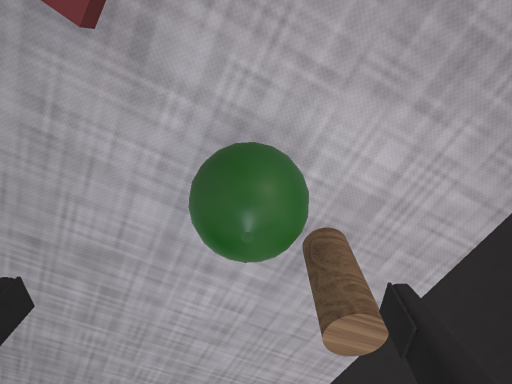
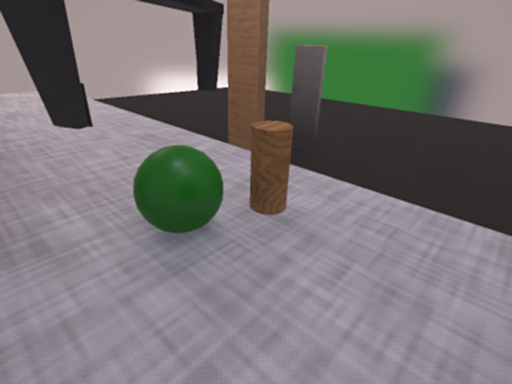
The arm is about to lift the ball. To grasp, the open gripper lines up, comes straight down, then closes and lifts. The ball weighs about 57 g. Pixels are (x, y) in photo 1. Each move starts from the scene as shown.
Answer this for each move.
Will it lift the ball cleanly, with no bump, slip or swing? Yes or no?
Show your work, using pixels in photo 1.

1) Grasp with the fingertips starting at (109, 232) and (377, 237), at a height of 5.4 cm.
Way in: clear.
The fingers overlap it by 0.2 cm from their tips.
They meet a corner or a slope.
That's too steep for friction to hold.
Answer: No

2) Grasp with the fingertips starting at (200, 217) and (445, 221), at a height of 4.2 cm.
Way in: a finger hits the ball at (197, 219).
Answer: No
